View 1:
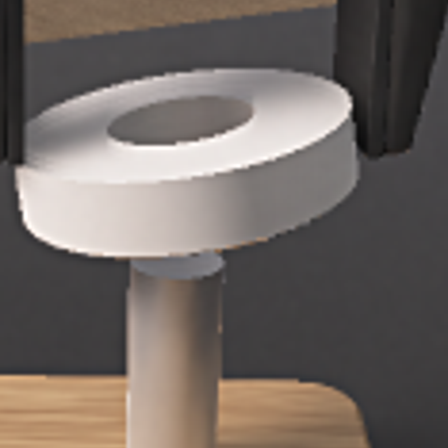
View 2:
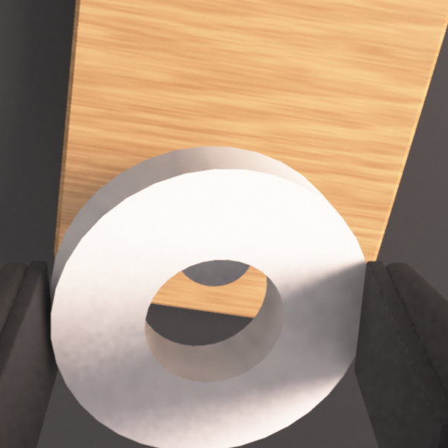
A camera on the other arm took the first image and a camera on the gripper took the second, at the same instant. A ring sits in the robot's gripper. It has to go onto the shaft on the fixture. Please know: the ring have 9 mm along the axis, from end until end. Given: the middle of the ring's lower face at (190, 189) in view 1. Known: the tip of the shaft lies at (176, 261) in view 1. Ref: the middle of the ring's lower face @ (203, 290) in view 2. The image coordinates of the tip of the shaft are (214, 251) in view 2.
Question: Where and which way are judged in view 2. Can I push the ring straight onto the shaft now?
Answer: Not yet. Swing the ring's rear end 9.6 degrees left, pivoting on its leading end. Then guide it straight on.
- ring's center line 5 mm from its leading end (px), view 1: (185, 152)
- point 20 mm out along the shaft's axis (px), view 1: (181, 110)
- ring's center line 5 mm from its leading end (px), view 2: (209, 307)
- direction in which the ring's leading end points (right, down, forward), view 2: [-0.17, -0.45, 0.88]
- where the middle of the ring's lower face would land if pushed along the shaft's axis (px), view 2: (202, 261)
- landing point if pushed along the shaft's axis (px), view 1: (188, 256)
